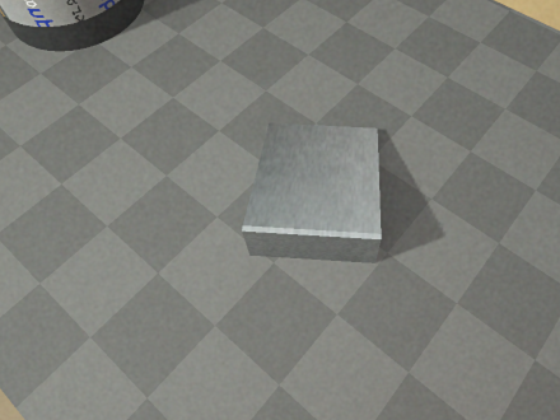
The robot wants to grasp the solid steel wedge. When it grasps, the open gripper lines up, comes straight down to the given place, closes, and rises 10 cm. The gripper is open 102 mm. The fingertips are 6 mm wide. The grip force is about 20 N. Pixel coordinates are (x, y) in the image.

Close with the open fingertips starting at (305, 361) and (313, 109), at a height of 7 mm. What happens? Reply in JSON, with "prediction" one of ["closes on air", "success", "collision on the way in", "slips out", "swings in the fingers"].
{"prediction": "slips out"}
